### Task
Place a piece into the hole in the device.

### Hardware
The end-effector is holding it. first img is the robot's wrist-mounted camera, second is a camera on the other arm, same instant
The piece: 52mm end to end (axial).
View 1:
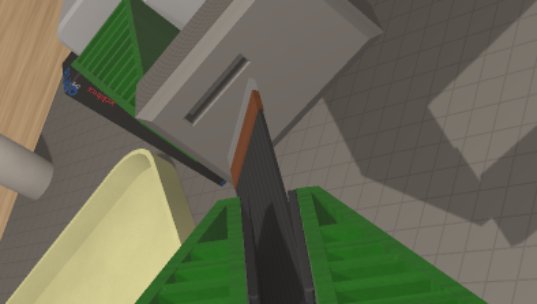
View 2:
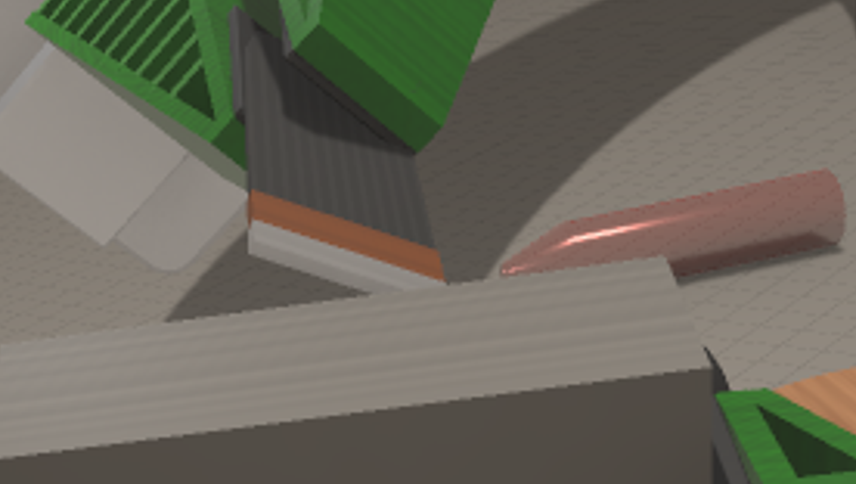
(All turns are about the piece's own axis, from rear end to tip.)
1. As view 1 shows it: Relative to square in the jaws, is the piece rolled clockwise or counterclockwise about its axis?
clockwise
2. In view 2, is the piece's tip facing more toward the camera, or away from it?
toward
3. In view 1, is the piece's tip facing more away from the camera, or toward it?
away
